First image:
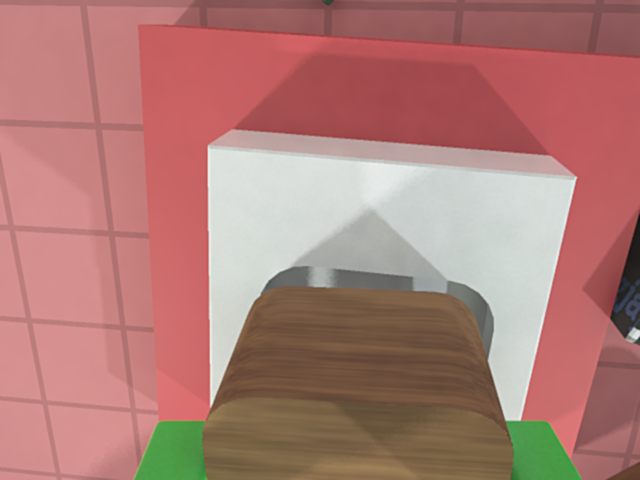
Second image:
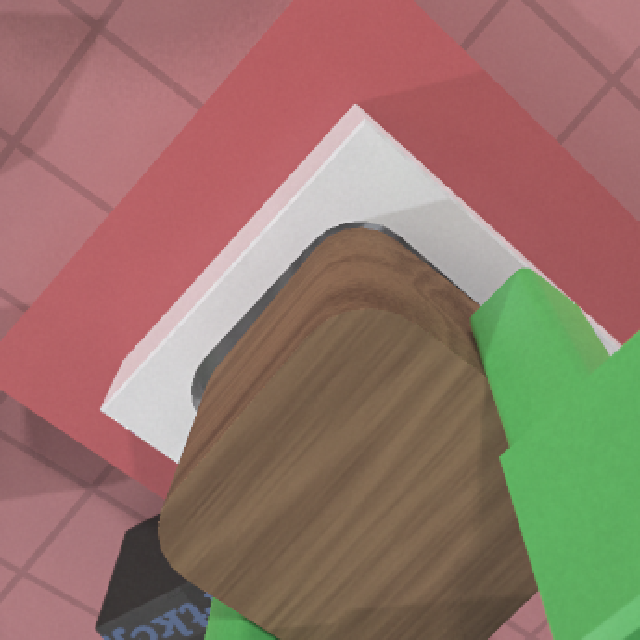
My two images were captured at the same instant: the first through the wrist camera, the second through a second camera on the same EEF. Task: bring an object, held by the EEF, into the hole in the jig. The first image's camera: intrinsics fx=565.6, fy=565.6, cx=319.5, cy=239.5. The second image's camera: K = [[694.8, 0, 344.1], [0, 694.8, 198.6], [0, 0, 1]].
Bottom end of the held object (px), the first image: [358, 384]
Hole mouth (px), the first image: [367, 375]
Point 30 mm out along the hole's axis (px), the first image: [360, 474]
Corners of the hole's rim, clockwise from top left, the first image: [259, 260], [502, 286], [464, 479], [254, 451]
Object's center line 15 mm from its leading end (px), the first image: [356, 433]
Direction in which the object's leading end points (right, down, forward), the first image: [0.09, -0.41, 0.91]
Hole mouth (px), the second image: [362, 383]
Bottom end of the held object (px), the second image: [371, 386]
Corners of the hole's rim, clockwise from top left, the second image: [354, 196], [552, 367], [369, 544], [166, 399]
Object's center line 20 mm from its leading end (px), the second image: [377, 453]
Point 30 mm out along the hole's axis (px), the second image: [383, 492]
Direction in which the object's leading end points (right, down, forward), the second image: [-0.01, -0.25, 0.97]
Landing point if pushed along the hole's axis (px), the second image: [369, 376]
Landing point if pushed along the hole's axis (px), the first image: [359, 375]
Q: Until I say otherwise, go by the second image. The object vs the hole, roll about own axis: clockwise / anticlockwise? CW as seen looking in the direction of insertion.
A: Anticlockwise
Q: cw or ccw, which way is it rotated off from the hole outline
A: ccw
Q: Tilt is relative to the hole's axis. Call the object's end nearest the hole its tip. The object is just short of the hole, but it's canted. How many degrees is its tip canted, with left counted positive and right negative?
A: -3°
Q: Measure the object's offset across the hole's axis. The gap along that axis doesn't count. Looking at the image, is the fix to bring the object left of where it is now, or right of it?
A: The fix is to bring it left.
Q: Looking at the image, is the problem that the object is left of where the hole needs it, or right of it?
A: It's right of it.
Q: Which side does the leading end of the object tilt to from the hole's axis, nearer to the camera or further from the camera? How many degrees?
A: 2° further
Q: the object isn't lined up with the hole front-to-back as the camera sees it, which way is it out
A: forward, toward the camera
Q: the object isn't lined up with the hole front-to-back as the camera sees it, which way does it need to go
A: back, away from the camera
